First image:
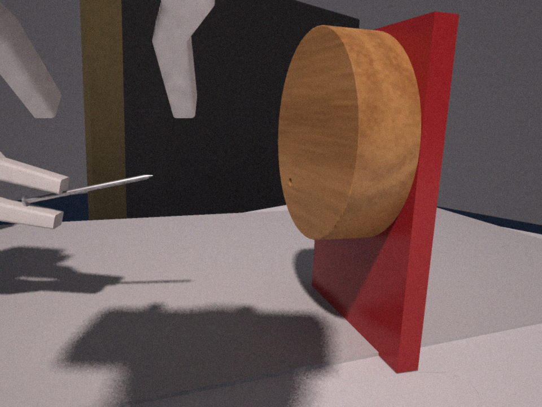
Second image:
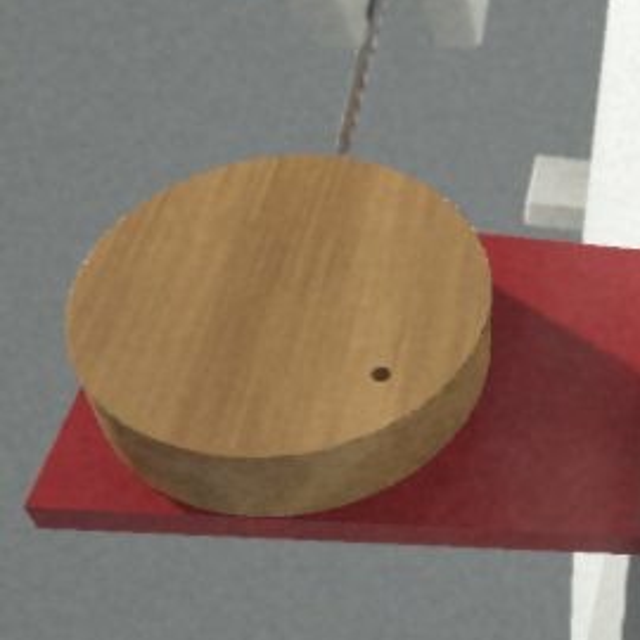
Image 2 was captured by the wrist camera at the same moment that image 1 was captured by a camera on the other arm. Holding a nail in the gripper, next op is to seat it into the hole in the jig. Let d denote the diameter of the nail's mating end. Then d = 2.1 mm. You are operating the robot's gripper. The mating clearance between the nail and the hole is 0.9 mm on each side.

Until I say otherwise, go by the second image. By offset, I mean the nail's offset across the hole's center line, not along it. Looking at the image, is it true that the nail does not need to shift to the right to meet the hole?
No
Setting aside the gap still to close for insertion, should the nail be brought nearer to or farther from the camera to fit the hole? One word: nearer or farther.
nearer
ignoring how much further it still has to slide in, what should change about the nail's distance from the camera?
make it closer
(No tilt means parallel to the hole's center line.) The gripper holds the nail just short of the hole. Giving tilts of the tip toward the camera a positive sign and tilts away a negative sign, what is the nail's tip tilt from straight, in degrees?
-19°
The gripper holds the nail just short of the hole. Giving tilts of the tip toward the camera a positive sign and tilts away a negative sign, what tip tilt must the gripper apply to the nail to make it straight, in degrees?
+19°
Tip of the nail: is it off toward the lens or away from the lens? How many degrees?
Away from the lens, 19°
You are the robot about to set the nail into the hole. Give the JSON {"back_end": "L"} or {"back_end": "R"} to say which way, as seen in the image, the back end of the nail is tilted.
{"back_end": "R"}
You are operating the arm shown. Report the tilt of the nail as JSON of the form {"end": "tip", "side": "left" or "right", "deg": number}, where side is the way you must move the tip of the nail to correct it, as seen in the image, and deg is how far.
{"end": "tip", "side": "right", "deg": 9}
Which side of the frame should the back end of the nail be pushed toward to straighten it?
Left
